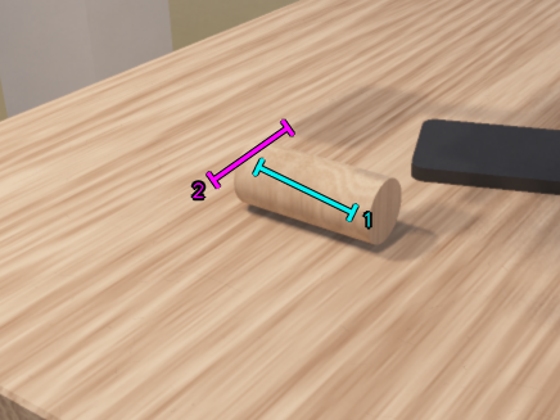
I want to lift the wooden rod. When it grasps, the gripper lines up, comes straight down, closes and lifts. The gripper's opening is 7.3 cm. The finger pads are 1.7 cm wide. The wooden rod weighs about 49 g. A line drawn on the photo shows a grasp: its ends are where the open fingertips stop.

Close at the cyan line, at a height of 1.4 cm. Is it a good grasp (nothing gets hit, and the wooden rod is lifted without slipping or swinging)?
No
